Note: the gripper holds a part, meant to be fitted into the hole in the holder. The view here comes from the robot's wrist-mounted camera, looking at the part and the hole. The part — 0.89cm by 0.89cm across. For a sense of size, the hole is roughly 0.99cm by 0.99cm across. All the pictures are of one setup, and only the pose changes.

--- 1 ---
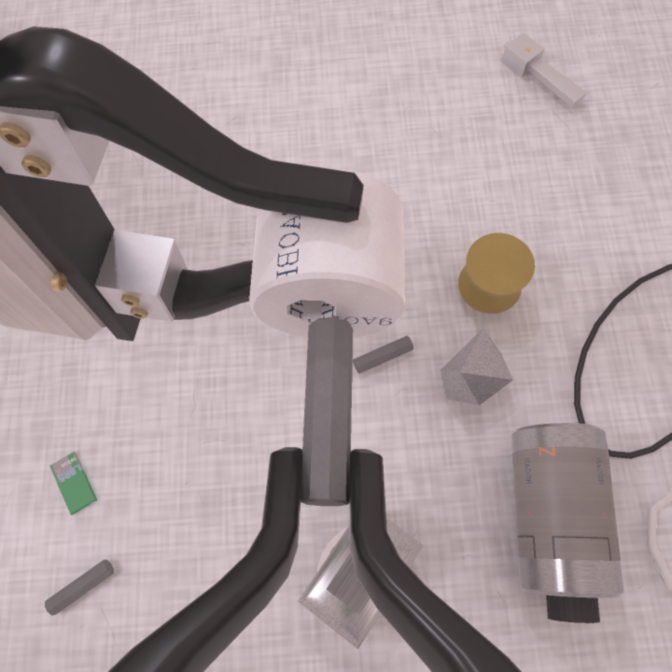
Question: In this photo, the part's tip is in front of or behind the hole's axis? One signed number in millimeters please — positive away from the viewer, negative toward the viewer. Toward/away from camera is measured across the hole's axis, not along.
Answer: +3.1
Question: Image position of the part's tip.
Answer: (330, 325)
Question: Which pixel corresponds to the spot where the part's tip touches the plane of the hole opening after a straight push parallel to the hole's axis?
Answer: (331, 317)
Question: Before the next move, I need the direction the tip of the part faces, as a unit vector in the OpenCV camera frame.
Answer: [0.03, -0.93, 0.37]
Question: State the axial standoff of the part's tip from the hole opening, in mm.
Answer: 1.8 mm

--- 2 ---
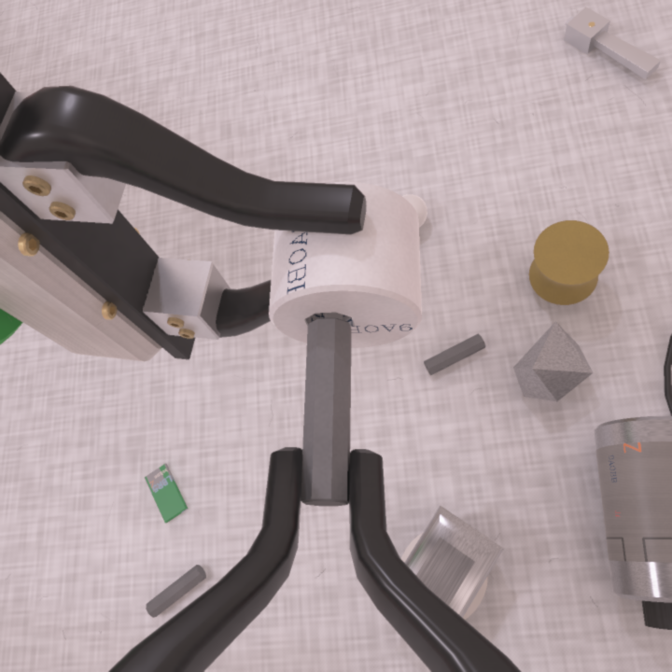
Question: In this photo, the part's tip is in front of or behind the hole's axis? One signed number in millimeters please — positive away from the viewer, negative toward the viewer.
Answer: 0.0
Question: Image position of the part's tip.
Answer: (329, 325)
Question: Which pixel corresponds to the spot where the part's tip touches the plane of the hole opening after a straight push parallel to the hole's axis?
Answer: (329, 322)
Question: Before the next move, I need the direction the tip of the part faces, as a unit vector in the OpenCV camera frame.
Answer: [0.02, -0.93, 0.37]
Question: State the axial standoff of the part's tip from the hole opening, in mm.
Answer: 0.7 mm
